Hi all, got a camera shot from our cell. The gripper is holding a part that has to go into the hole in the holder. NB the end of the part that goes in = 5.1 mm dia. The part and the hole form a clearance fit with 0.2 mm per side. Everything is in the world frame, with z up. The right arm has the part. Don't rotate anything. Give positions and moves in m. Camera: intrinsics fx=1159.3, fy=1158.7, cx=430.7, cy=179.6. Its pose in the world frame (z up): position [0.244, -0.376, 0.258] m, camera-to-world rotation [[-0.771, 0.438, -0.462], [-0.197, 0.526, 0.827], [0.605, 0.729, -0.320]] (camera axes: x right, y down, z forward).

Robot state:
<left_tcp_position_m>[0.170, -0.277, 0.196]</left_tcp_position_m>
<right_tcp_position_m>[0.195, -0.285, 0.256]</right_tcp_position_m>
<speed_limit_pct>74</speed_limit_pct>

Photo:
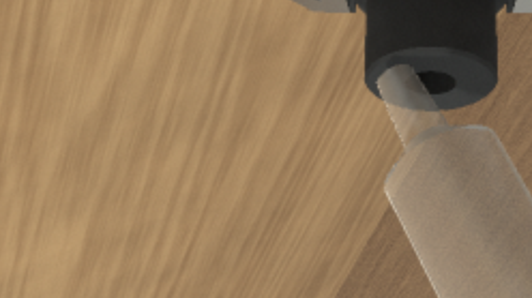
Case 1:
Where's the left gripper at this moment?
[0.170, -0.277, 0.196]
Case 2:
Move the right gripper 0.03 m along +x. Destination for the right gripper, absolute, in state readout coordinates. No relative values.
[0.225, -0.285, 0.256]
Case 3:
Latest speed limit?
74%
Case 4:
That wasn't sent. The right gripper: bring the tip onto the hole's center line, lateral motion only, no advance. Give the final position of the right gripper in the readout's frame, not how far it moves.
[0.191, -0.282, 0.258]
